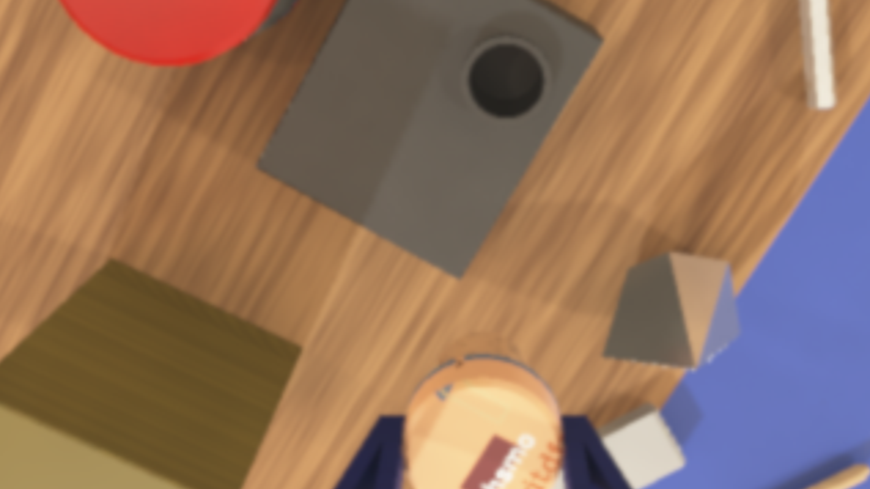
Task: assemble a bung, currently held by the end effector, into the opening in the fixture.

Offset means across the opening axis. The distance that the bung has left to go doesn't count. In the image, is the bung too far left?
Yes
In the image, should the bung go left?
No
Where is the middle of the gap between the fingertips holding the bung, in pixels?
x=483, y=432
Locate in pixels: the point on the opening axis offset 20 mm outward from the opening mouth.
x=506, y=95
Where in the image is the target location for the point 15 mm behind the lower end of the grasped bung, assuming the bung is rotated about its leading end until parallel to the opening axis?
x=481, y=411
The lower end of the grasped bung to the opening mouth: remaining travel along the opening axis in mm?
Can't tell exactly when looking along the axis: about 63 to 92 mm. A look from the side would settle it.
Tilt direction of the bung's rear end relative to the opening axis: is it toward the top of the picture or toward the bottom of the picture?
down
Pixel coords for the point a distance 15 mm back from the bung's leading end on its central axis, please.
x=483, y=414
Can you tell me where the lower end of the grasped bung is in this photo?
x=483, y=374
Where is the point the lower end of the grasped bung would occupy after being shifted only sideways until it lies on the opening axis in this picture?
x=509, y=154
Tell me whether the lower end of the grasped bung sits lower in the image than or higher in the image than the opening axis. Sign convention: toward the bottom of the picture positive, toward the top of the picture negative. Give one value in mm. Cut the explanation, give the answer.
42.8
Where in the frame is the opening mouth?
x=506, y=81
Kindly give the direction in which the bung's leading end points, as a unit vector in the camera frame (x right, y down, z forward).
[0.00, -0.25, 0.97]
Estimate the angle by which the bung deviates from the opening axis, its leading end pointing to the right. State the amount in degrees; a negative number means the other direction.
-1
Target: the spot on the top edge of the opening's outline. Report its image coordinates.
x=506, y=43
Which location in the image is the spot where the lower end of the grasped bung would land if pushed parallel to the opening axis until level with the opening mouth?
x=487, y=242
